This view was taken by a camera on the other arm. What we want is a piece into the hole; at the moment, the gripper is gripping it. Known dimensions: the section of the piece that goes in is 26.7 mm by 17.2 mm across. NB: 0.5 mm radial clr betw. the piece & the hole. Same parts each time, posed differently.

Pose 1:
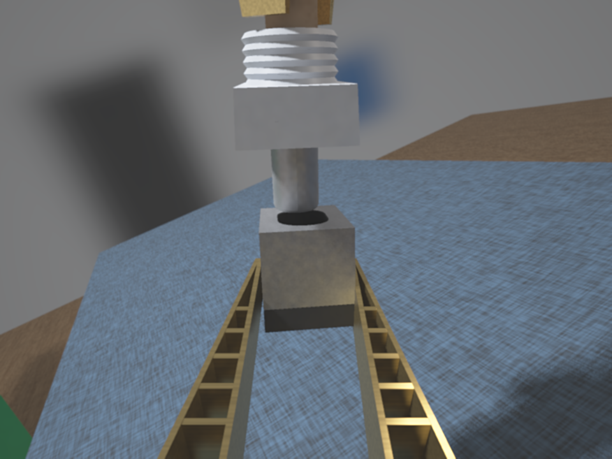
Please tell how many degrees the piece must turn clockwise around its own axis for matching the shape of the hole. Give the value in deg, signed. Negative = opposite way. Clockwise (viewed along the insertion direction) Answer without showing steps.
-1
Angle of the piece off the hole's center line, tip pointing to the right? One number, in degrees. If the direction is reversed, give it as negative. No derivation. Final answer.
0
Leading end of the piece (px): x=295, y=202
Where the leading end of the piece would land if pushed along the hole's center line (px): x=296, y=213

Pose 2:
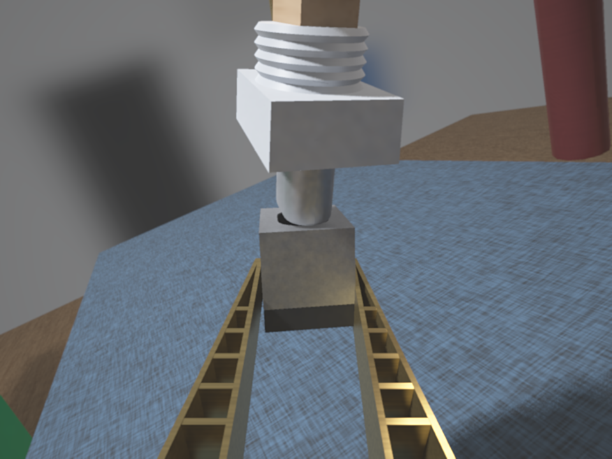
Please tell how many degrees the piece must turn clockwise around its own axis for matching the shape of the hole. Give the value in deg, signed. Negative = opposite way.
11
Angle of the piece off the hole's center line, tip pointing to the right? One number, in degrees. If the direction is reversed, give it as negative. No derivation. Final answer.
-4
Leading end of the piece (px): x=303, y=209
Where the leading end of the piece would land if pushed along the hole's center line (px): x=303, y=220

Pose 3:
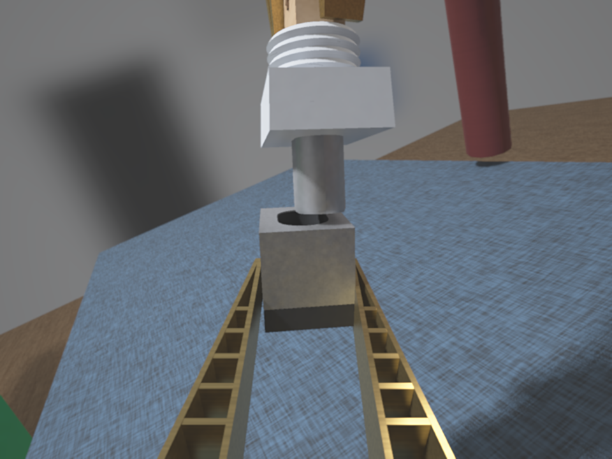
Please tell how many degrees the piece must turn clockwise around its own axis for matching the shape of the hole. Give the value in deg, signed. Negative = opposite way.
4
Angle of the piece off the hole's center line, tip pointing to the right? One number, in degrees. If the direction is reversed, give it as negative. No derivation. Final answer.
1
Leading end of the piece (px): x=319, y=211
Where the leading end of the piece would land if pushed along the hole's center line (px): x=319, y=218

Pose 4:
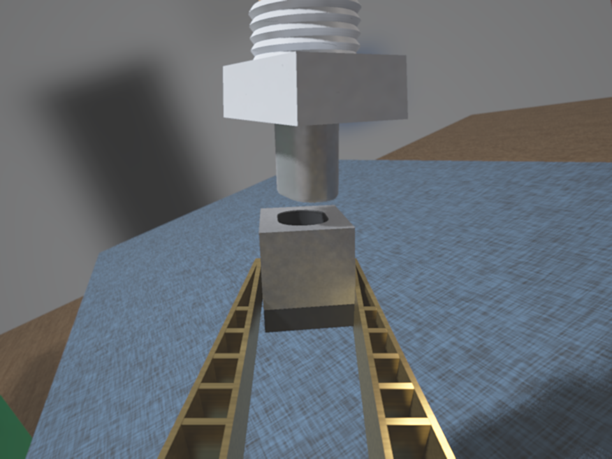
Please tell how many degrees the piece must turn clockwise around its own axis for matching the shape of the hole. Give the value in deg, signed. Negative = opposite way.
24
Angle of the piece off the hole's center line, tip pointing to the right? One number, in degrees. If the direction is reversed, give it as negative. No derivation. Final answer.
-1
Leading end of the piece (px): x=306, y=194
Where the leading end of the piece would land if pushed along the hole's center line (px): x=307, y=220

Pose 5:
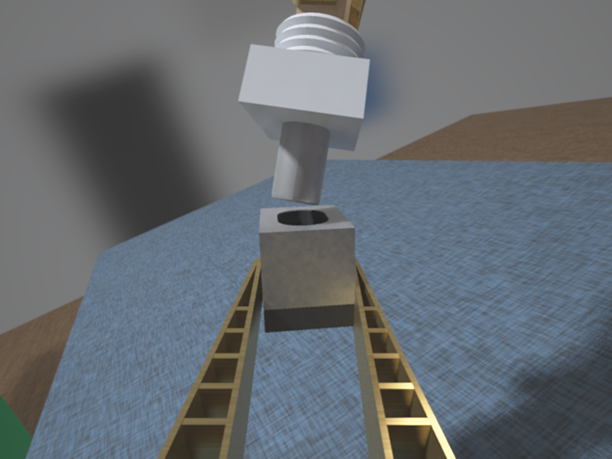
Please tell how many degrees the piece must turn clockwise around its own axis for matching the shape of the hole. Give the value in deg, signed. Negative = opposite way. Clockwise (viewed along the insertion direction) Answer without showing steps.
-11
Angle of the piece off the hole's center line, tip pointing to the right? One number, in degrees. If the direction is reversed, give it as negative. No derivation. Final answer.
-11
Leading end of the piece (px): x=295, y=201
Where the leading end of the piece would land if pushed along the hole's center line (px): x=296, y=218
